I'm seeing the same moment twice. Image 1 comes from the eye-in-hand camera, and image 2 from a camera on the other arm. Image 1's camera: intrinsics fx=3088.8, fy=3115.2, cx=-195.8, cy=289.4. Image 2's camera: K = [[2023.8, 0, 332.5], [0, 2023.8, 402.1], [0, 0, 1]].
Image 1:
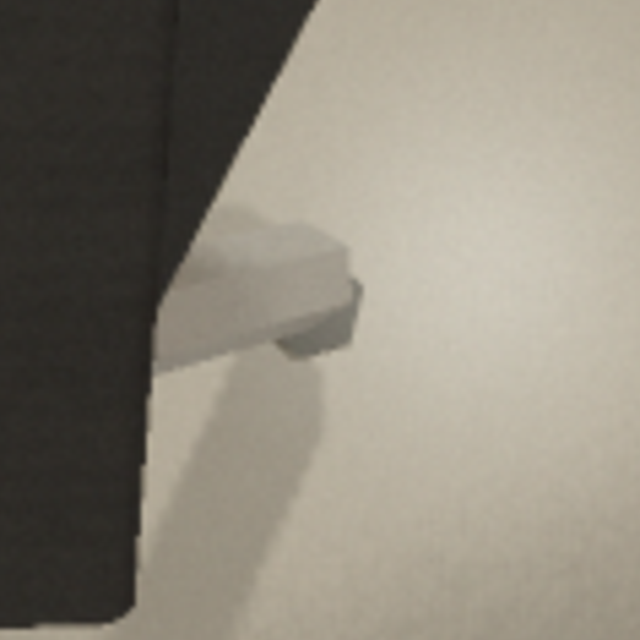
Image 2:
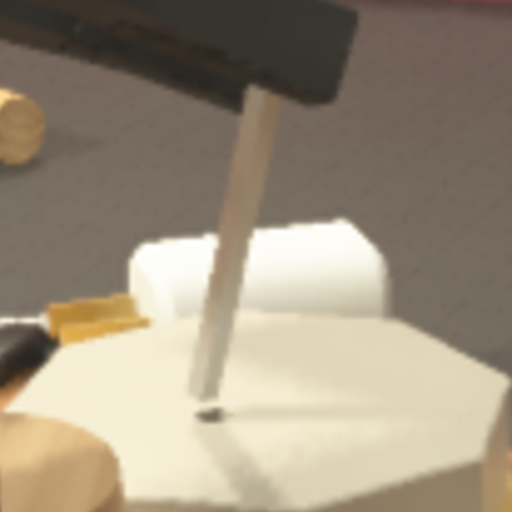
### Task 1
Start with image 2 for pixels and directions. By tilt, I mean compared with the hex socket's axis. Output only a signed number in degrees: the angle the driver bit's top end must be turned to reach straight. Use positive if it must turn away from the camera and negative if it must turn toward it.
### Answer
15
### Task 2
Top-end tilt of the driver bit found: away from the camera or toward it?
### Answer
The top end is tilted 15° toward the camera.
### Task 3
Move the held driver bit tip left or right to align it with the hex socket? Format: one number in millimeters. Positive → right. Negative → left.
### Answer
1.7
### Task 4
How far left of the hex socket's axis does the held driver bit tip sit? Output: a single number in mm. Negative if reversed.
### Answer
1.7
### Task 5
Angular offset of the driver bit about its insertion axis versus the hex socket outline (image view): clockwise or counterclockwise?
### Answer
counterclockwise
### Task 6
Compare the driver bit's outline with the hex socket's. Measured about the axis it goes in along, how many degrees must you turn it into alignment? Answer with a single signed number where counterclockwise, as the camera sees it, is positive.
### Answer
-16 degrees
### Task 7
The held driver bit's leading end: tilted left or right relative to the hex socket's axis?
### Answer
Left
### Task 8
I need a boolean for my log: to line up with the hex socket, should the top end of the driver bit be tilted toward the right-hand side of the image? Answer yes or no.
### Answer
no
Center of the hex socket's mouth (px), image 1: (307, 304)
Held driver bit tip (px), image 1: (308, 274)
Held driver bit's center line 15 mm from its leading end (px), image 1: (198, 302)
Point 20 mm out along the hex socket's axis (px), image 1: (285, 309)
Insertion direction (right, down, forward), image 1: [0.21, -0.01, 0.98]
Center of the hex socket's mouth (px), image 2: (213, 415)
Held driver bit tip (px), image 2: (202, 392)
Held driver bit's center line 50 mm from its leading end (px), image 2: (258, 123)
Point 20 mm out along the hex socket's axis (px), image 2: (209, 298)
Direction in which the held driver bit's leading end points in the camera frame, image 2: [-0.20, 0.78, 0.60]
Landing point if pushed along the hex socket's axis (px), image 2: (203, 416)
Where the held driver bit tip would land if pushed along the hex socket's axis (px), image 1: (312, 274)
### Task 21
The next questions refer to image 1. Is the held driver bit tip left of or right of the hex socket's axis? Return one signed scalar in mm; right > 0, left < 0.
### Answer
0.3
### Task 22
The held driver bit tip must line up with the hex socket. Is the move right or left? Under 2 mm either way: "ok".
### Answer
ok
